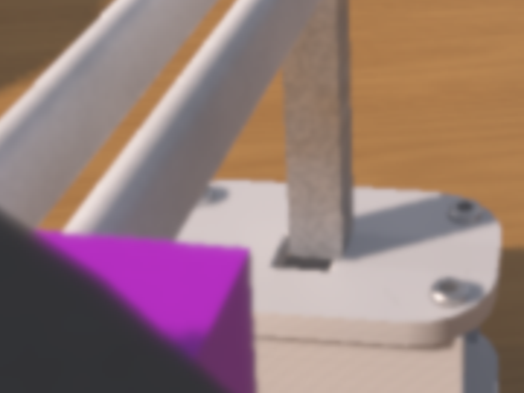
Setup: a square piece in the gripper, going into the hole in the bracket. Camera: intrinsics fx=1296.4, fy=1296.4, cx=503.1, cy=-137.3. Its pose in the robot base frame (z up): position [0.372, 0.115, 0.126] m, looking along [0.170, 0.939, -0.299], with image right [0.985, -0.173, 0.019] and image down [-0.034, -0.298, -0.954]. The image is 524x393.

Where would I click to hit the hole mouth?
[307, 251]
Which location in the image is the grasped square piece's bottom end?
[322, 244]
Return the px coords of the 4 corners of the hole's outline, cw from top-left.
[286, 233], [341, 236], [329, 270], [272, 266]
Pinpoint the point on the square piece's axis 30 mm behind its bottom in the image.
[316, 39]
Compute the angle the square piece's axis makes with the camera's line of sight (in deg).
56°
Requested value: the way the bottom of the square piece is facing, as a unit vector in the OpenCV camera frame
[-0.02, 0.95, 0.30]
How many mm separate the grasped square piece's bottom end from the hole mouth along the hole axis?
0.2 mm
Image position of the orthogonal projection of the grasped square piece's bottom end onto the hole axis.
[307, 250]
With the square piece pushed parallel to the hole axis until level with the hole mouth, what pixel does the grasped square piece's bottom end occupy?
[322, 245]
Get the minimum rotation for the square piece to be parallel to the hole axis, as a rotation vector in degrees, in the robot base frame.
[0, 0, 0]
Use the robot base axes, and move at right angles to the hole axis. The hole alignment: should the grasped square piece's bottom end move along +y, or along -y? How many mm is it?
-y, 1.0 mm
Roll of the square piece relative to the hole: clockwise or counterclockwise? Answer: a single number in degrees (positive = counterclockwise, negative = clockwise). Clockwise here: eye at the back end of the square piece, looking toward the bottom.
-2
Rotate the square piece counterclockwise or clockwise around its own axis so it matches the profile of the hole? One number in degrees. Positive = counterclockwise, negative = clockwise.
+2
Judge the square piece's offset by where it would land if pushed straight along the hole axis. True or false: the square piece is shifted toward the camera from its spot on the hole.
False
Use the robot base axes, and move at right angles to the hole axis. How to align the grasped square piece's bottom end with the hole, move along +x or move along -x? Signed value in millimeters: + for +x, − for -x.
-2.0
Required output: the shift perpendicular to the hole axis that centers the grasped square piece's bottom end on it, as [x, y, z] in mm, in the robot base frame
[-2.0, -1.0, 0.0]
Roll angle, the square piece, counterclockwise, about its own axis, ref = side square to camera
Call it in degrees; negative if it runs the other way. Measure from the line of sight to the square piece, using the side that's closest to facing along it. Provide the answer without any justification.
-15
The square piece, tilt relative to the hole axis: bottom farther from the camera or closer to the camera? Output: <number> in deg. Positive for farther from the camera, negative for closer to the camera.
0
